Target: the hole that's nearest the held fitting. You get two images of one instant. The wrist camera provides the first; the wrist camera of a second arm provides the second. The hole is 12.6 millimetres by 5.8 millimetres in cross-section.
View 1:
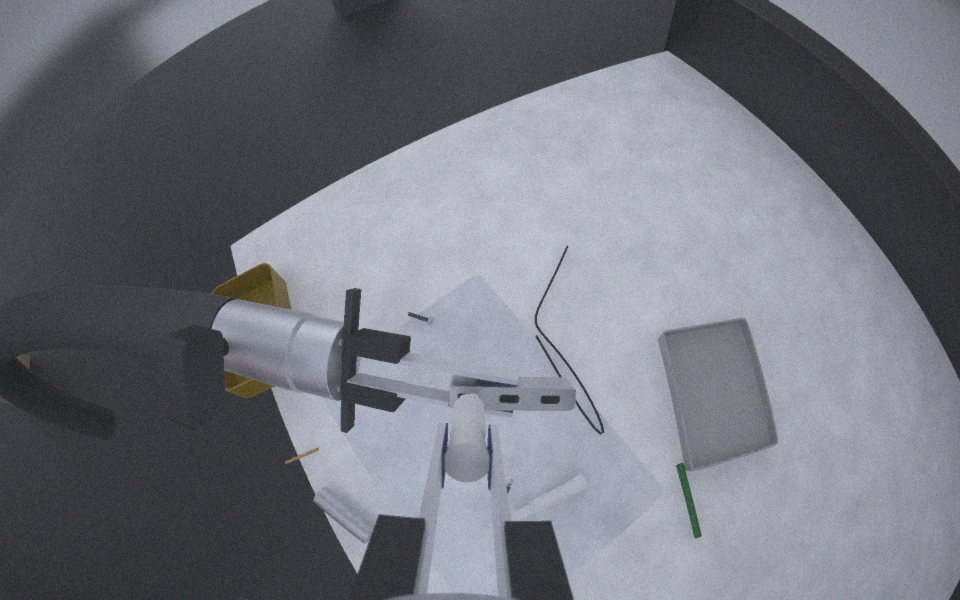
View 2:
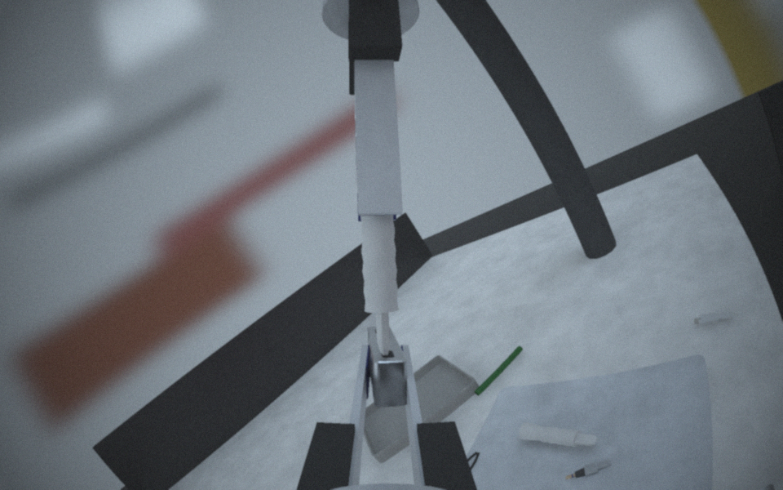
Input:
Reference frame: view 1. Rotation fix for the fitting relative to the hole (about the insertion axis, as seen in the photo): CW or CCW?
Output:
CW

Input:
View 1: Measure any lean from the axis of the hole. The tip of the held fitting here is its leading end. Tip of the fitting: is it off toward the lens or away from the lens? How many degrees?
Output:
Away from the lens, 2°

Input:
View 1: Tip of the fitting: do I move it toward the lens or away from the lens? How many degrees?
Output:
Toward the lens, 2°

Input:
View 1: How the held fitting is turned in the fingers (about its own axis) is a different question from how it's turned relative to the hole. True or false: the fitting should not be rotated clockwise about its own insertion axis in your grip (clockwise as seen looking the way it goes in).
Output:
False

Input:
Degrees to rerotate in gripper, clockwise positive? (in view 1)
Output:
+9°

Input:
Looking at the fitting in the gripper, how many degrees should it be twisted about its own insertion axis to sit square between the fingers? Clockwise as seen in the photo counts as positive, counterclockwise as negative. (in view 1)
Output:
9°

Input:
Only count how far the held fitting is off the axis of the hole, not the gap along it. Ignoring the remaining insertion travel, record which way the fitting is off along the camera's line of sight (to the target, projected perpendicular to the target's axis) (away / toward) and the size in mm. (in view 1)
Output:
Toward, 1.5 mm

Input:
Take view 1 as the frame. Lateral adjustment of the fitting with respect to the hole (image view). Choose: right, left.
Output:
Left

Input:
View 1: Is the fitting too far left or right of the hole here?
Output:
right

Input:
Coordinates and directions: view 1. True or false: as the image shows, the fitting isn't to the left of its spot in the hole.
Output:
True
